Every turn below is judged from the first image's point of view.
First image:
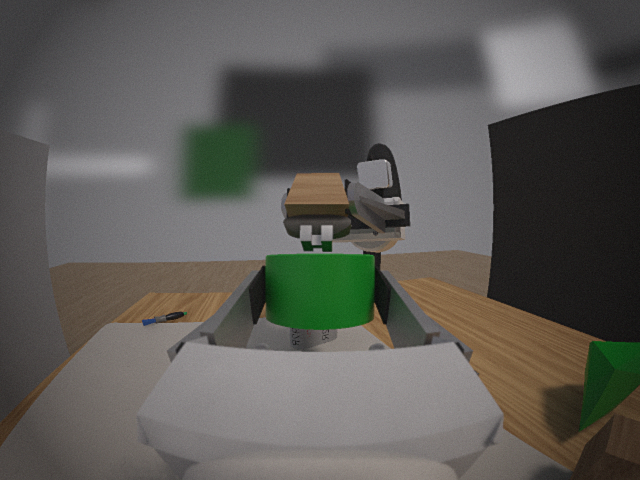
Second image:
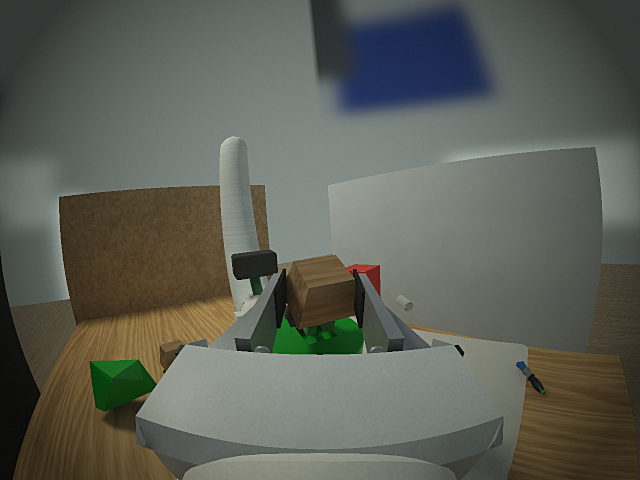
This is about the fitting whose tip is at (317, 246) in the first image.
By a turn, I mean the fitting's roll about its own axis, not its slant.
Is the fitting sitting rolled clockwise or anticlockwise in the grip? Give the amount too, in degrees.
23° clockwise

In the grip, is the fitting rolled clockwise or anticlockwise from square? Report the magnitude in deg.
23° clockwise
